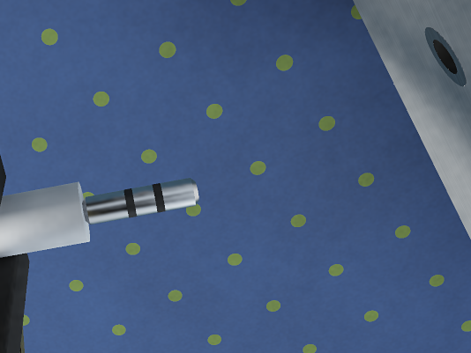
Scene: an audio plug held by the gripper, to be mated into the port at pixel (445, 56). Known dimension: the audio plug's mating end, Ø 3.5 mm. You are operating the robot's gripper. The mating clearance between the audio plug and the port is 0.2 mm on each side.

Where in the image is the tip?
(196,190)
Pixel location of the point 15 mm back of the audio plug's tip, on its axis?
(76,213)
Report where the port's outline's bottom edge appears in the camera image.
(456,73)
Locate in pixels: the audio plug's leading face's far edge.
(195,190)
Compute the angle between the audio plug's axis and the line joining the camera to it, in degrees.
85
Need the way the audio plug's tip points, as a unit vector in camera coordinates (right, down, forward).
[0.98, -0.19, -0.09]
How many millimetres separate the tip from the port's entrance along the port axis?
28.4 mm
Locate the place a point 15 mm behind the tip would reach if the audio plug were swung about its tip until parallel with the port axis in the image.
(93,247)
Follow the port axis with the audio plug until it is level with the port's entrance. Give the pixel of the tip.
(423,67)
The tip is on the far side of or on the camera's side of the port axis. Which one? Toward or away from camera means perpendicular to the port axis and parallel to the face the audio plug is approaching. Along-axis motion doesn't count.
far side
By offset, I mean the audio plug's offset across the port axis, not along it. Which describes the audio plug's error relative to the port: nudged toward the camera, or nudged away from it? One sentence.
It's nudged away from the camera.
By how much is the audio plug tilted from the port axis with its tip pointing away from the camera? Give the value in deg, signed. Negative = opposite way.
+12
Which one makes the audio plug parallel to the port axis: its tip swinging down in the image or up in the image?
up
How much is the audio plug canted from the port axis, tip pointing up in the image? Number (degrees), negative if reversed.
-18
